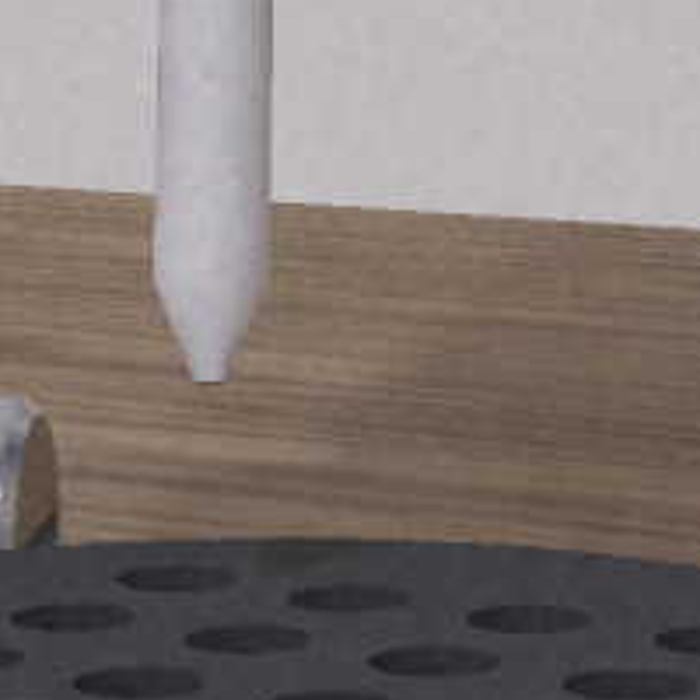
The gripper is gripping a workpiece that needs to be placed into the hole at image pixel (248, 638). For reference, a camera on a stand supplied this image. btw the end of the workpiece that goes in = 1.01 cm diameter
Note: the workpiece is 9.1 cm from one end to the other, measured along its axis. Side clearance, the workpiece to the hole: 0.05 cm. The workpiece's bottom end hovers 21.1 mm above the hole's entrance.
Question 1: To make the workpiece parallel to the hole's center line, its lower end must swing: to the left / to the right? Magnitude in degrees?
right, 1.6°

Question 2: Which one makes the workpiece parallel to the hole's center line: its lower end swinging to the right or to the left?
right

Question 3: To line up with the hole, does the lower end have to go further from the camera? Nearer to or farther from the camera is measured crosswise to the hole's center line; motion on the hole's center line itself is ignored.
no

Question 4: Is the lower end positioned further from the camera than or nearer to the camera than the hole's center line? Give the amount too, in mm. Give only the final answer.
further, 7.7 mm

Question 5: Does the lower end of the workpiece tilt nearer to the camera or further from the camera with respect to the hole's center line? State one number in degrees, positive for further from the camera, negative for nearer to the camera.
-18.1

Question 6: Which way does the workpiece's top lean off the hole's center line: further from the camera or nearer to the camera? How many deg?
further, 18.1°
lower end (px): [209, 383]
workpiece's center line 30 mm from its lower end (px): [215, 48]
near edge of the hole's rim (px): [249, 653]
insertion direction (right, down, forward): [0.01, 0.99, 0.13]
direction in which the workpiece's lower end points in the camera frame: [-0.02, 0.98, -0.18]
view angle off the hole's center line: 76.9°
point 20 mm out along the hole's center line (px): [246, 410]
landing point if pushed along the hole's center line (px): [212, 619]
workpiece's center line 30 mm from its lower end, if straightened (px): [205, 40]
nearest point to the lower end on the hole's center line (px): [246, 397]
